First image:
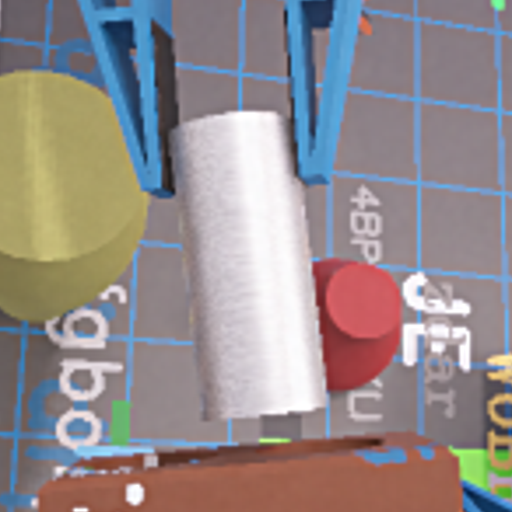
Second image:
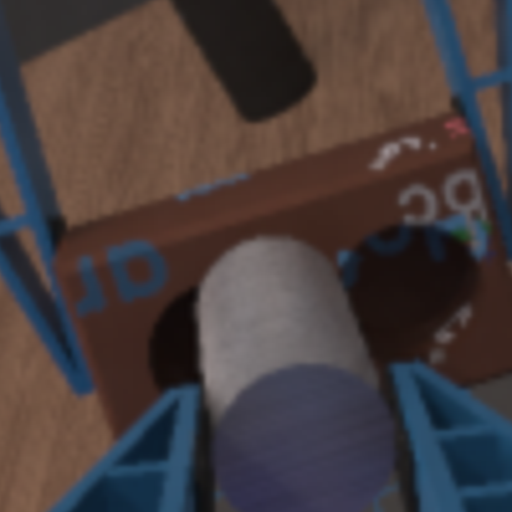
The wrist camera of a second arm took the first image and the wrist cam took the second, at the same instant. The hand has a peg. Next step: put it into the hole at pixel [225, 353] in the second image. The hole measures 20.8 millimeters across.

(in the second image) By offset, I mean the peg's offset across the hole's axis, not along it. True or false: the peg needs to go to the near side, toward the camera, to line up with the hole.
False
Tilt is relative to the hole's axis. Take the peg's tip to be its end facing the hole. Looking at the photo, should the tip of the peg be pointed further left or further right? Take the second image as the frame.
It should be pointed further right.
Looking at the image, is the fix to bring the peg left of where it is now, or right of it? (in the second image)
The fix is to bring it left.
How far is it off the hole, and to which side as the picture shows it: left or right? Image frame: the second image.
6.4 mm to the right
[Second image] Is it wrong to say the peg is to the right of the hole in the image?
No
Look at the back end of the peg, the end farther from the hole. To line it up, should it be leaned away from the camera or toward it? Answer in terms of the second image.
Toward it
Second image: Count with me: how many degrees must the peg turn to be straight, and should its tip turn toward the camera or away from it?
2 degrees, away from the camera.
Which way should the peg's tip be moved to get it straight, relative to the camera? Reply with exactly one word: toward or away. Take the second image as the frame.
away
